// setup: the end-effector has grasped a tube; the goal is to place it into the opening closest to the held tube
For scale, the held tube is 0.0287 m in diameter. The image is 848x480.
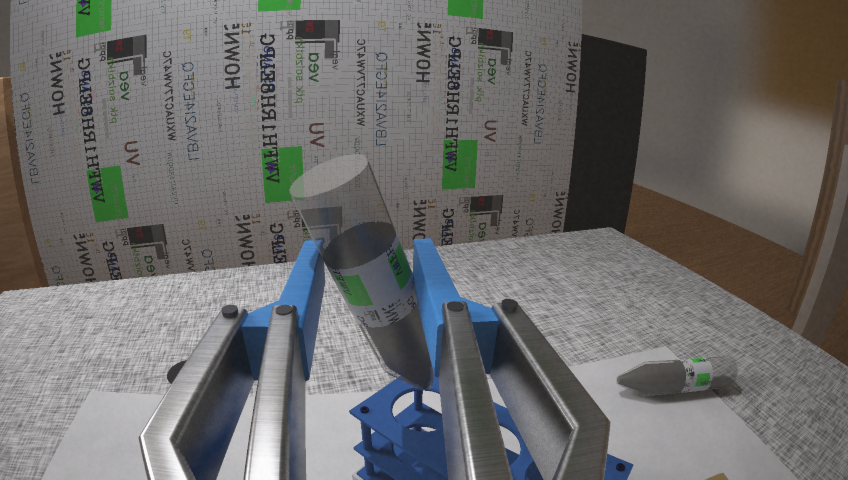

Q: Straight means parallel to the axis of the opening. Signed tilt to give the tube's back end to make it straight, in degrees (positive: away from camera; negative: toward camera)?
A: +12.8°
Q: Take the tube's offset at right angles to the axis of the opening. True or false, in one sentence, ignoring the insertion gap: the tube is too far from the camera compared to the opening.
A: True, it is too far from the camera.
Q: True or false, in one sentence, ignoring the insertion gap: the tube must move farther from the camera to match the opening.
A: False, it must not move farther from the camera.
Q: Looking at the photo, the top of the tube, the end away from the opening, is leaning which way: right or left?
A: left
